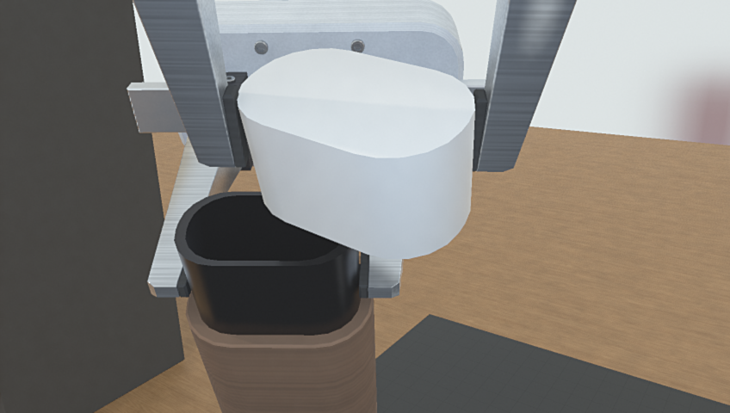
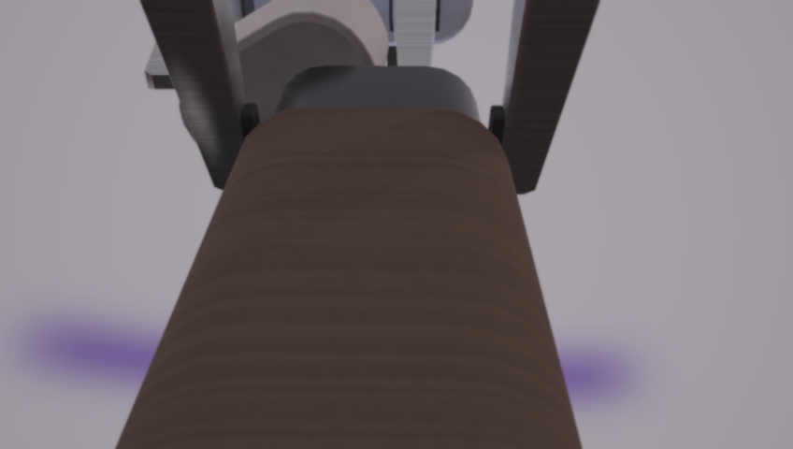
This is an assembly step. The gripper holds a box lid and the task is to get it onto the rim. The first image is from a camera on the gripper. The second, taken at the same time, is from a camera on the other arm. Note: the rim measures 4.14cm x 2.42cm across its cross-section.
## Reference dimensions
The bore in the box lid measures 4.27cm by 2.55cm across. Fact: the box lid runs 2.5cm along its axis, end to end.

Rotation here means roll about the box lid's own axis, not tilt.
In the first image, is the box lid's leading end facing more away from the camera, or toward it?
Away

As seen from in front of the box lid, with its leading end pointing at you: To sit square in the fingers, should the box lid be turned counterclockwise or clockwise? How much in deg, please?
Clockwise, 30 deg
